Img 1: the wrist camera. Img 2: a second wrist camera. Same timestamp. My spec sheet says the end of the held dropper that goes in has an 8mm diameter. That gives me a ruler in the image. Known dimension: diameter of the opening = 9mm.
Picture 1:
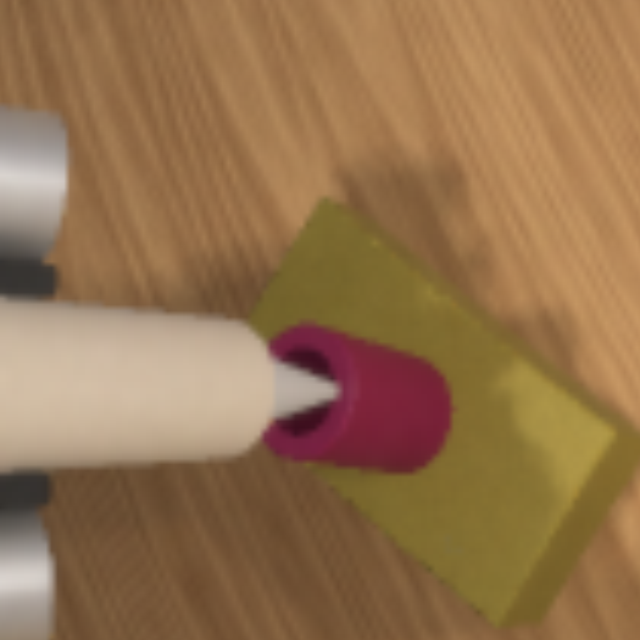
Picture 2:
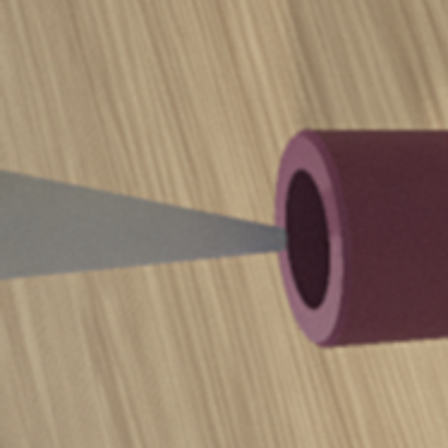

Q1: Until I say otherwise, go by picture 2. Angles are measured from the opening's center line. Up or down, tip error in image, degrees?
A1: Down 5.6°

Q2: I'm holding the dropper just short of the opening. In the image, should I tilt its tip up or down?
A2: Up

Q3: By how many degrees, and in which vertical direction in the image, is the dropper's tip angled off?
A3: 5.6° down

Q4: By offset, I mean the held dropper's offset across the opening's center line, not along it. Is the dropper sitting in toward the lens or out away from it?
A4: out

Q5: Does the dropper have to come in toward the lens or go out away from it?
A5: in
